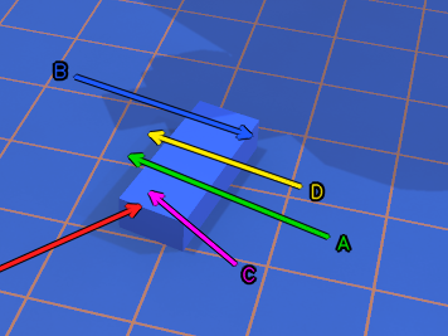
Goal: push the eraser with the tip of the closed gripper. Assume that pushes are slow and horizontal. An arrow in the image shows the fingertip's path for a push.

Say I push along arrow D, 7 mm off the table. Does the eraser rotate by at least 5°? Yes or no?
Yes
